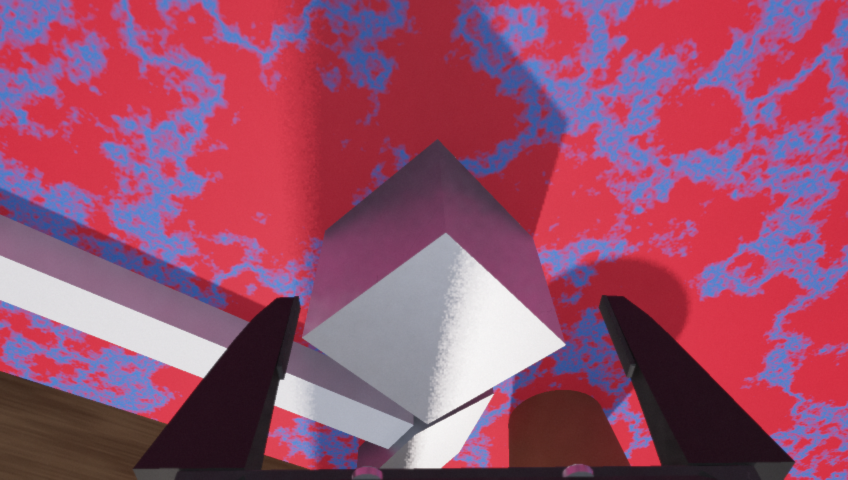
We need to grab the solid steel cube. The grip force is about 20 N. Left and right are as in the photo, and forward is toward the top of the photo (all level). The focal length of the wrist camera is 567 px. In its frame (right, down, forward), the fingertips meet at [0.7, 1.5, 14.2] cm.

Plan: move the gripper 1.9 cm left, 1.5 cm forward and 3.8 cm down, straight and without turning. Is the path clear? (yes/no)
yes

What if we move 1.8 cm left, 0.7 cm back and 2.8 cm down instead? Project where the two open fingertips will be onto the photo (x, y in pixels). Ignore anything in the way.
[258, 257] and [511, 257]

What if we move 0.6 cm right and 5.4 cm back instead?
[341, 435] and [586, 433]

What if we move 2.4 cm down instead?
[313, 244] and [576, 244]
